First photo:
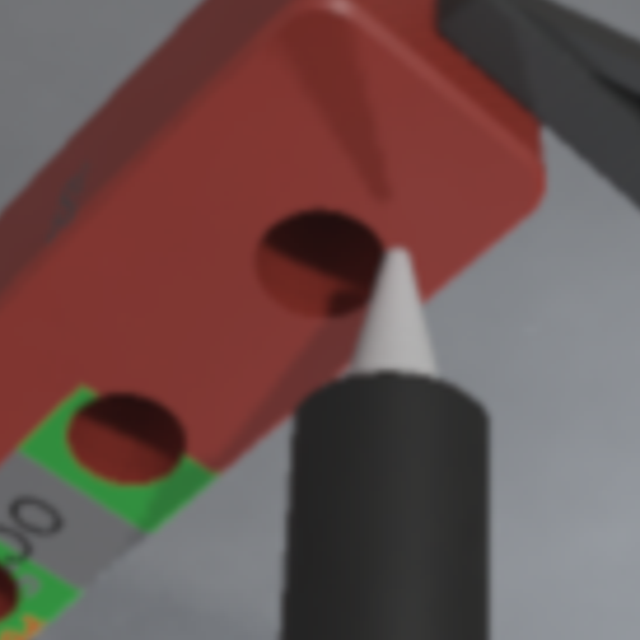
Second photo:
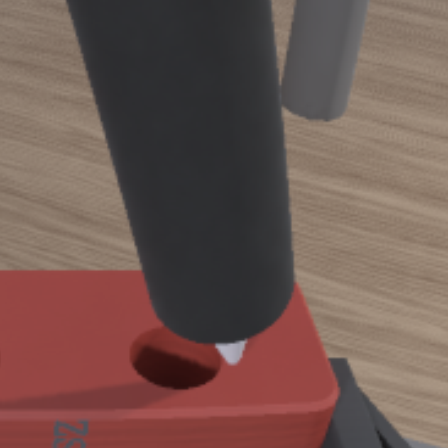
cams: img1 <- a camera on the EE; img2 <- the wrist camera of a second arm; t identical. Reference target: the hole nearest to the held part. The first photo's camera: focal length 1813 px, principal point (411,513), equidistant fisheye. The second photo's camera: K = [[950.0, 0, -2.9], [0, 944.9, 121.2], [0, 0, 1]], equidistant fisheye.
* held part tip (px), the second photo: (233,357)
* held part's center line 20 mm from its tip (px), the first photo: (390,452)
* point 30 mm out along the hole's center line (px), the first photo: (305,481)
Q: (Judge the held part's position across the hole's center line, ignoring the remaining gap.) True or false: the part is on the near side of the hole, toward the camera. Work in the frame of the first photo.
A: True
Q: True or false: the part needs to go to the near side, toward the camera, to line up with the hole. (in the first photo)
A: False
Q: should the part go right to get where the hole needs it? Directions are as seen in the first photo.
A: no
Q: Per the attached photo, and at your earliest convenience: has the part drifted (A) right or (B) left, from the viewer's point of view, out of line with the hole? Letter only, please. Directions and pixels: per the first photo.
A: A
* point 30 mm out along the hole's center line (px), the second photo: (205,165)
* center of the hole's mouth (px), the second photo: (175,356)
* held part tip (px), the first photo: (397,255)
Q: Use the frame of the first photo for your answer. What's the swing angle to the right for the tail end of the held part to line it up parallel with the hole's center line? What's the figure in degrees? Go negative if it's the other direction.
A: -0.1
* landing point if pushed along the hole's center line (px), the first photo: (397,239)
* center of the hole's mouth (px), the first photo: (321,264)
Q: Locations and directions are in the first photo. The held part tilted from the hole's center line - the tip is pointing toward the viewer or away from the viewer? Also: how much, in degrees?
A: toward, 21.6°
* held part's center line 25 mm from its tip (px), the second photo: (214,242)
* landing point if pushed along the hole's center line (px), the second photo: (229,371)
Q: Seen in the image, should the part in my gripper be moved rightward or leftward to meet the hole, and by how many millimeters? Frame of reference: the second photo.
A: Leftward, 7.5 mm
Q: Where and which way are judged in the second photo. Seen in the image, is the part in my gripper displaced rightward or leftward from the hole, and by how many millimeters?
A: Rightward, 7.5 mm
